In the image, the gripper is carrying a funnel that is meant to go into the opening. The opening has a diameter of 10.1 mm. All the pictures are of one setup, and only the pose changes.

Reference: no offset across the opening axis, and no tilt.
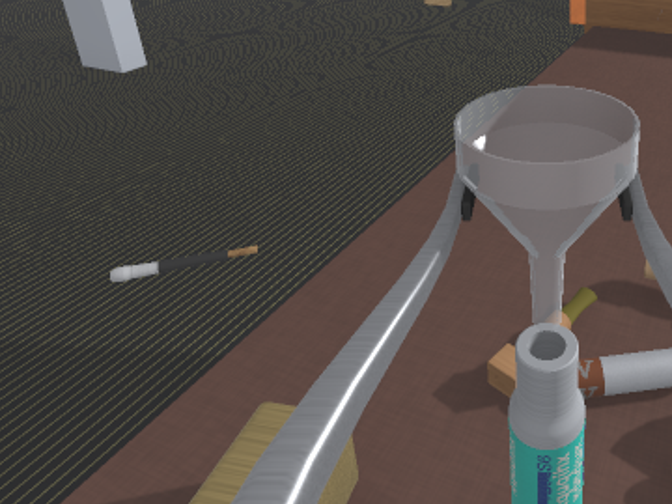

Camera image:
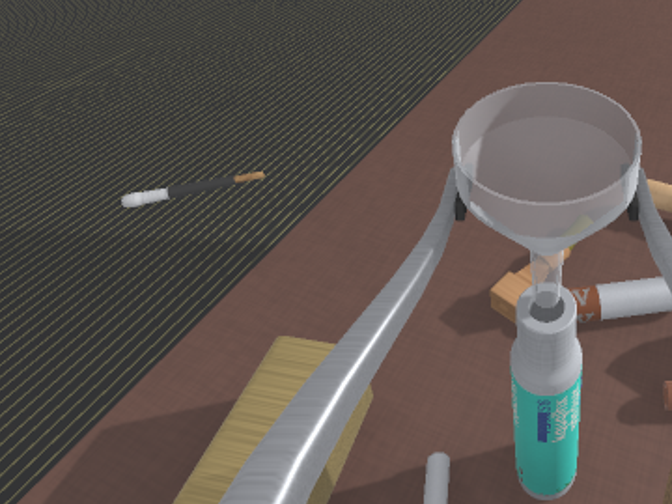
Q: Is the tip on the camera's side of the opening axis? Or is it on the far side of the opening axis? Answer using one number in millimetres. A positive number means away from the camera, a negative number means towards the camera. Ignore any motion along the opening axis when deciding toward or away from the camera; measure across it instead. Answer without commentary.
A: 1.3
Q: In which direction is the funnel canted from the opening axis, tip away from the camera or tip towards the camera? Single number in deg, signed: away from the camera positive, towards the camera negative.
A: 3
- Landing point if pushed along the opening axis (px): (546, 302)

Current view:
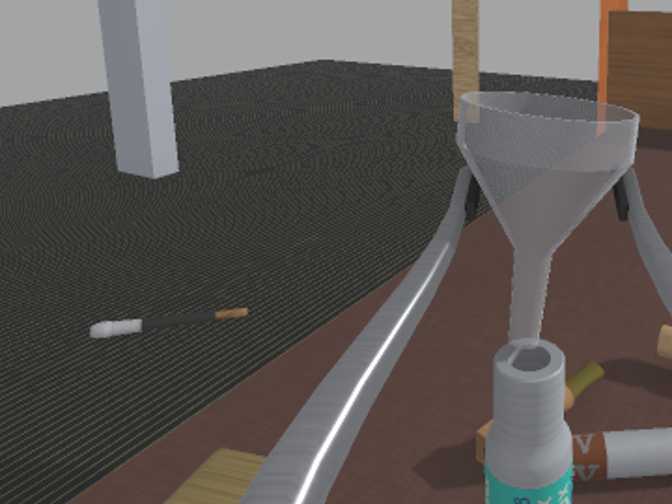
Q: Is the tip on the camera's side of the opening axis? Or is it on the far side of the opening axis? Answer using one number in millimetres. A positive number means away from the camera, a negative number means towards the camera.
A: 3.0
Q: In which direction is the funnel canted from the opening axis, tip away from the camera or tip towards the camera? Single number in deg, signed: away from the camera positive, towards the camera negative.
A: -4
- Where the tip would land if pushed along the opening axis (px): (523, 349)

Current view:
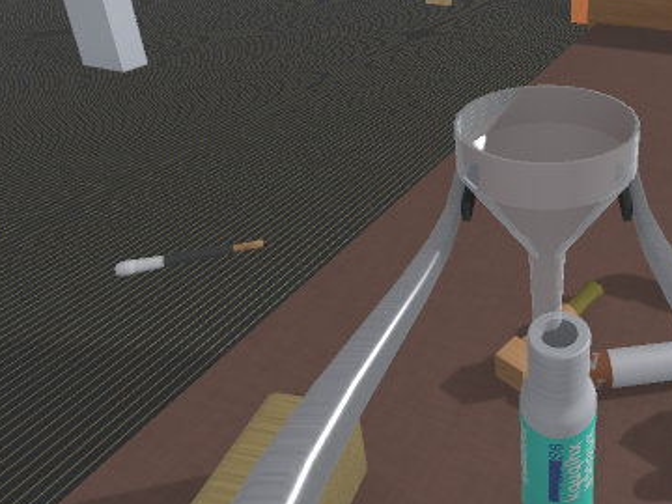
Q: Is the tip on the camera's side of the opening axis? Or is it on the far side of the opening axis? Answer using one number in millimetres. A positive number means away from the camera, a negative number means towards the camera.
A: -0.8
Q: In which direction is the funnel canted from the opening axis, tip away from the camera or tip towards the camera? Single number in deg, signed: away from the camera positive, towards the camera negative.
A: 0
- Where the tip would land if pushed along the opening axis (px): (546, 335)

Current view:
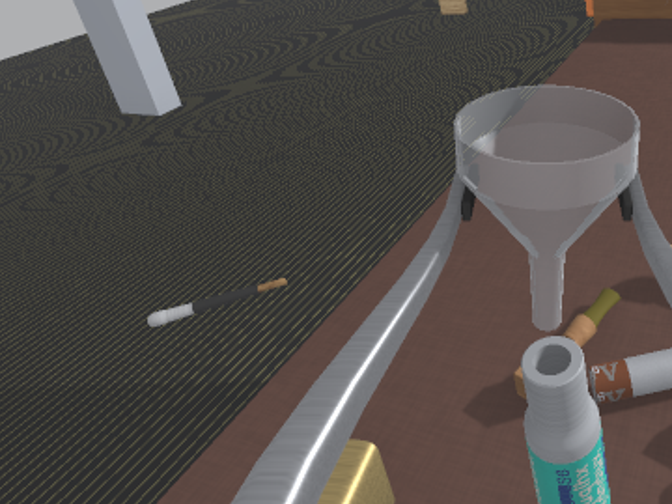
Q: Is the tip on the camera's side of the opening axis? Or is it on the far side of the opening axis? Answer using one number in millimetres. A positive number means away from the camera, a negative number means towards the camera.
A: 2.0
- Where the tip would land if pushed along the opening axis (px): (552, 353)

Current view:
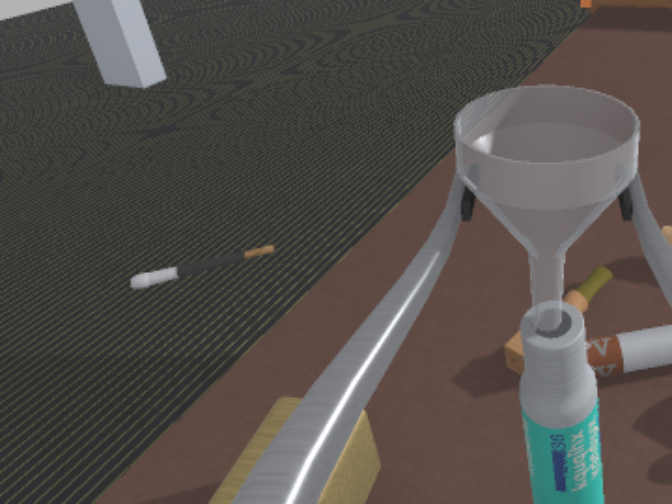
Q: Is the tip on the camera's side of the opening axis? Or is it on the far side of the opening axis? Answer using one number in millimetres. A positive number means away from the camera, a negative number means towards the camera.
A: 0.5
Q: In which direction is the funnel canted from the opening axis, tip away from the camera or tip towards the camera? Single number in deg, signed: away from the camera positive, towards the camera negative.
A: -1
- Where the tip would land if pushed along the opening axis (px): (547, 322)

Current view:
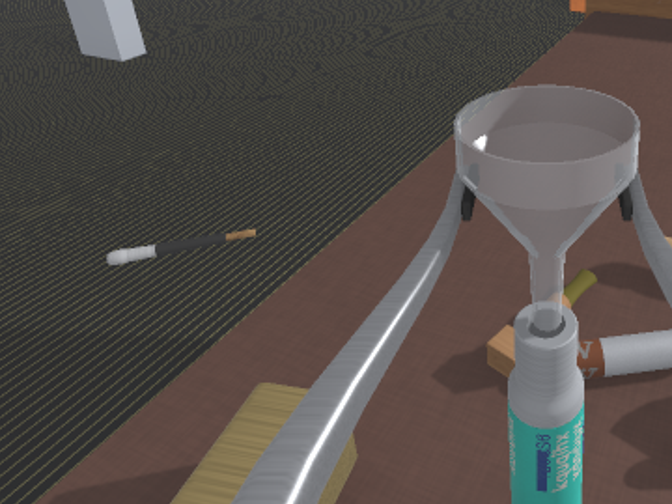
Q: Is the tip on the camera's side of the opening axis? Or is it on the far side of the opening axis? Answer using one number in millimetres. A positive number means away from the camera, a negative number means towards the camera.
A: -0.2
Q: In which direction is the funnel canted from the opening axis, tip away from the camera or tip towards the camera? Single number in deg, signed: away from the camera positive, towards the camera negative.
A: -1
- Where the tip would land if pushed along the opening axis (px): (546, 323)

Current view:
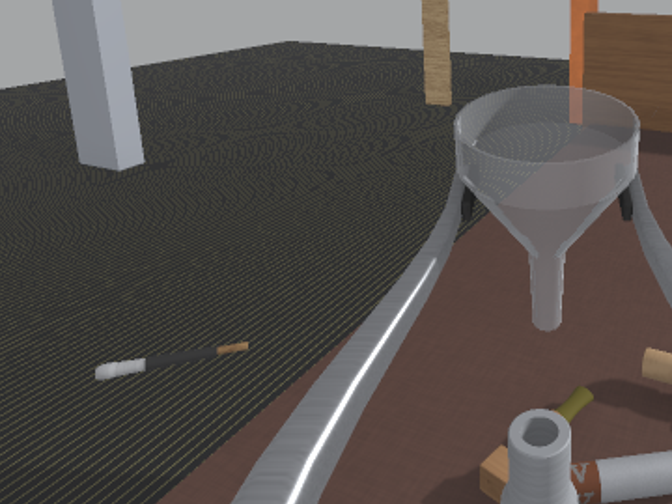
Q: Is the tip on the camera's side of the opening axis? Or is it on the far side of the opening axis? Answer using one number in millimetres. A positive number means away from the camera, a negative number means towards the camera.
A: 3.3
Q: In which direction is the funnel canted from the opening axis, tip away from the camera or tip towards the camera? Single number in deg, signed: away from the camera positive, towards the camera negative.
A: 10
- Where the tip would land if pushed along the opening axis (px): (546, 421)
